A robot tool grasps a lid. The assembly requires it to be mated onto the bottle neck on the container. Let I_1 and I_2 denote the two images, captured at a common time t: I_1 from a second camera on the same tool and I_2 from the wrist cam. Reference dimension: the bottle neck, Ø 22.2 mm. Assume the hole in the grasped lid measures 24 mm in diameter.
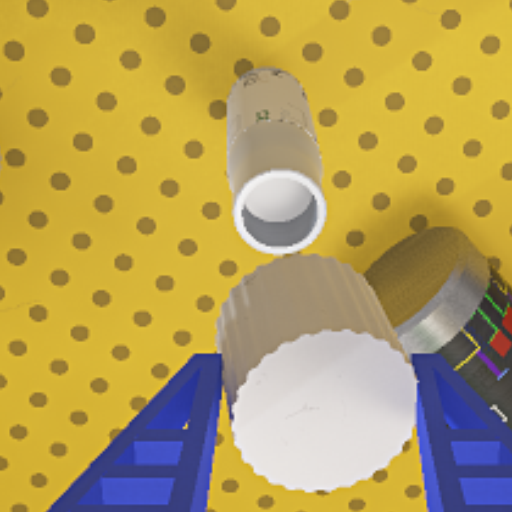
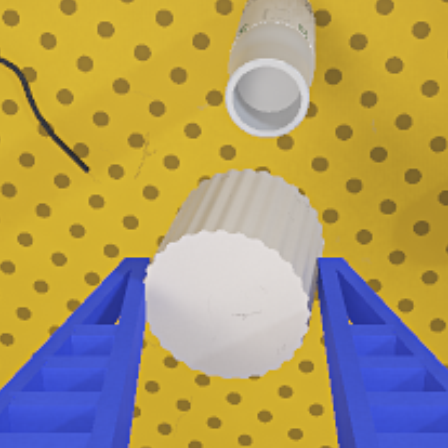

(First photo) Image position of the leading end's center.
(299, 328)

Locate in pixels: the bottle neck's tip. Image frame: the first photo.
(280, 213)

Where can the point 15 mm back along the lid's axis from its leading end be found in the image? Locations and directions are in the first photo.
(314, 375)

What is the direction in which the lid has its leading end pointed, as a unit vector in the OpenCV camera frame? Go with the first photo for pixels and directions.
[-0.19, -0.39, 0.90]

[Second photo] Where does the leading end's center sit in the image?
(249, 237)

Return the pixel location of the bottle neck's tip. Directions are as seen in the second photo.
(266, 99)

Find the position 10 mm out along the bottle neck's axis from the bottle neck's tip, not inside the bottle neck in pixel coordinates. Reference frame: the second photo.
(264, 112)

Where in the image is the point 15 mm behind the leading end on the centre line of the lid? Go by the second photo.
(235, 275)

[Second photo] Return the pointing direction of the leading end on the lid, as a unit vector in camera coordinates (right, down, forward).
[0.19, -0.34, 0.92]

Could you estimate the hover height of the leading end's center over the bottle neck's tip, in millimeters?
64.2

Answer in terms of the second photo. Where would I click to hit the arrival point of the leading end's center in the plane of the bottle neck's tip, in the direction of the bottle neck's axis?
(265, 121)

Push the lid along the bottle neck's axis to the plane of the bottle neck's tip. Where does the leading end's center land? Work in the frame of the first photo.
(281, 189)

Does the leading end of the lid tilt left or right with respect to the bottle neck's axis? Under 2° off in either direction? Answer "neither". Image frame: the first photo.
left

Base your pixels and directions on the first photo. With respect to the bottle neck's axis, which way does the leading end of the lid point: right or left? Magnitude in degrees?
6° left

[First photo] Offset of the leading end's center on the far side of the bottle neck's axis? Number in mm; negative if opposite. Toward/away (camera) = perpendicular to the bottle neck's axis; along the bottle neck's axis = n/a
-6.1

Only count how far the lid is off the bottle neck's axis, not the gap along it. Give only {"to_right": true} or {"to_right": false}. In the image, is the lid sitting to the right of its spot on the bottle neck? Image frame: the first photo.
{"to_right": true}

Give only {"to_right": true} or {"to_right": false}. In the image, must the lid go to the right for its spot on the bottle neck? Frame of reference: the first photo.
{"to_right": false}
